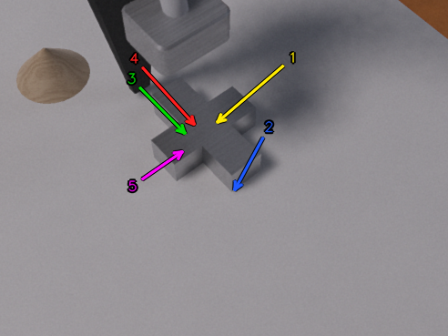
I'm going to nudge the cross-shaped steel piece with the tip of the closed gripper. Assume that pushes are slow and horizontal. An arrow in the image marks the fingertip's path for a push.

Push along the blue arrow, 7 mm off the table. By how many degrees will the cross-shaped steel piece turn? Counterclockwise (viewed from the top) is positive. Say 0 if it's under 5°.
-32
